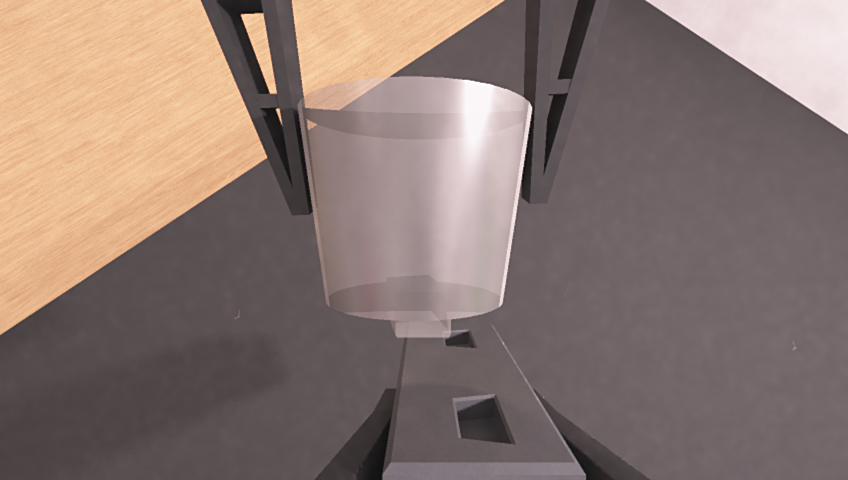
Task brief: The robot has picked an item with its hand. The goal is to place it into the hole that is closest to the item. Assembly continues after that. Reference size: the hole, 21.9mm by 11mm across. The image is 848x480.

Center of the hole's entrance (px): x=479, y=416
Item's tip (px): x=414, y=324
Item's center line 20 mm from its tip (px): x=414, y=234
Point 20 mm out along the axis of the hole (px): x=480, y=337
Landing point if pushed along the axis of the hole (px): x=414, y=436
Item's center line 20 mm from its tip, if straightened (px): x=414, y=234

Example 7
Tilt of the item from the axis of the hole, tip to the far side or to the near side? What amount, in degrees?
0°

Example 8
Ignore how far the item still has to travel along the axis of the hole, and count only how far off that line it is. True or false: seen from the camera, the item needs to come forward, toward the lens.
False

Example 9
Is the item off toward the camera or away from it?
toward

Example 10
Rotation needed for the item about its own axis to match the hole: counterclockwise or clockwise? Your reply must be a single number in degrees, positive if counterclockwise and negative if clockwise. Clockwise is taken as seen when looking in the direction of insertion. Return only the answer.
-11

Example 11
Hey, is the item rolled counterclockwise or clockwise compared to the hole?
Counterclockwise
